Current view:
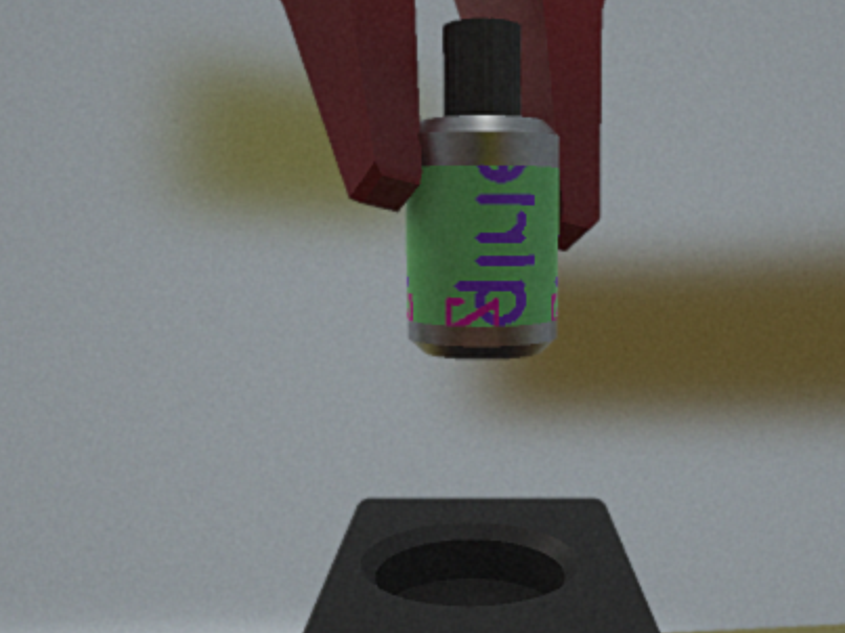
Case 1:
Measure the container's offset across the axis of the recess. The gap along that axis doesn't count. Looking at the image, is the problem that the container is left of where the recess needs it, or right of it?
It's right of it.
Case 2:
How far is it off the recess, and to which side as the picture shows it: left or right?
2 mm to the right
